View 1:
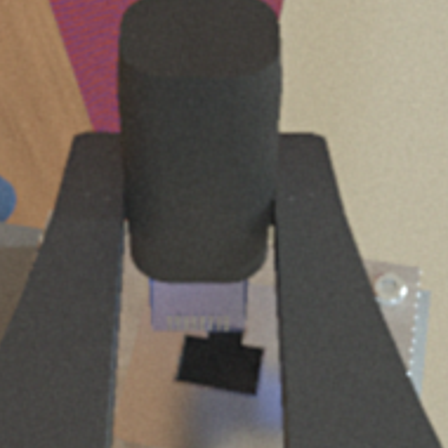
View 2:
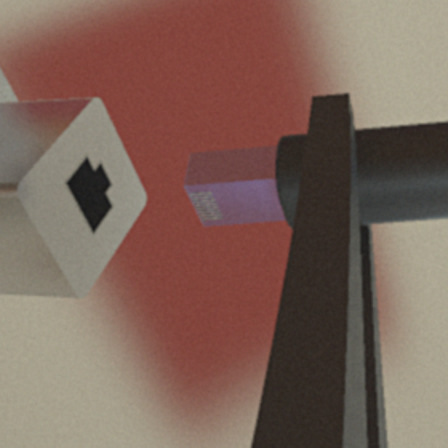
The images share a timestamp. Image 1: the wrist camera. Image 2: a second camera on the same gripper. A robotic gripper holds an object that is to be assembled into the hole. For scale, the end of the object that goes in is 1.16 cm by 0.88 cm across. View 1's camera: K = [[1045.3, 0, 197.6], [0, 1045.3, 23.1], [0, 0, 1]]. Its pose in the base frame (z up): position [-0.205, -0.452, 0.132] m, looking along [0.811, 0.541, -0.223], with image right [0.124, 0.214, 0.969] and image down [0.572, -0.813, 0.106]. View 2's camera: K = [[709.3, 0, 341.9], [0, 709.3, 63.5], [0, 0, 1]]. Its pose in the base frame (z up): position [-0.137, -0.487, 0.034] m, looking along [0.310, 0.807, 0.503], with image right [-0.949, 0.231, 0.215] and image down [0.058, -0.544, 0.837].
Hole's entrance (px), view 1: (219, 364)
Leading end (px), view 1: (198, 308)
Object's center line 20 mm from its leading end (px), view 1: (198, 216)
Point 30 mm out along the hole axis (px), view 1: (192, 287)
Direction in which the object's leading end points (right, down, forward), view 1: [0.00, 0.71, 0.70]
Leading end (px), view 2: (196, 190)
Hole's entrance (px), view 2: (90, 195)
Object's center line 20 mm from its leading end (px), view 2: (315, 180)
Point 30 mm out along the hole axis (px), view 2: (245, 195)
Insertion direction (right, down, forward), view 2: [-0.95, 0.06, 0.31]
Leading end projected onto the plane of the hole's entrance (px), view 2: (90, 190)
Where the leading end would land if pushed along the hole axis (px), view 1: (216, 359)
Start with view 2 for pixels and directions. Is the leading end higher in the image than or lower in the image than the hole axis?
Higher
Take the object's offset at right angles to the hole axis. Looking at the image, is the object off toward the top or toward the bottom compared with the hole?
It's off toward the top of the image.
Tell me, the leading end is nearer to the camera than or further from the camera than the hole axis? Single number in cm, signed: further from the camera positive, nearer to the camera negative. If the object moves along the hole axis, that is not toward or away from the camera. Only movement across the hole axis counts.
0.00
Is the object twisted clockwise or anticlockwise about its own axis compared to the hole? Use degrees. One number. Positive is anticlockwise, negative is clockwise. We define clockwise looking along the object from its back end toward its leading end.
+13
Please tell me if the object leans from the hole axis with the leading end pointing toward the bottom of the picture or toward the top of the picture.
Down
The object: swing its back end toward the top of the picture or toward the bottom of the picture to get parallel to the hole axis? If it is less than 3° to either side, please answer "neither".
Down
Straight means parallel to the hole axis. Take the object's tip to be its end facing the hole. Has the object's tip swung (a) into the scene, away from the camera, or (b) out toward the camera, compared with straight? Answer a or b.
b
